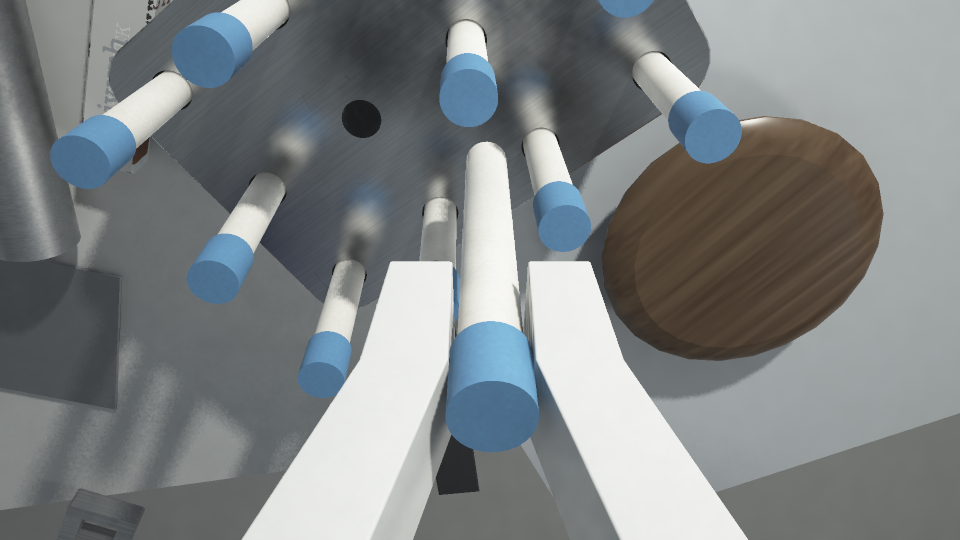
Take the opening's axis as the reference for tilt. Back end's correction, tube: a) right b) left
a
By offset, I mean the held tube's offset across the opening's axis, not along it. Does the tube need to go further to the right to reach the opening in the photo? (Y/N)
N
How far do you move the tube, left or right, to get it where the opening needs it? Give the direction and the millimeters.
30.0 mm left
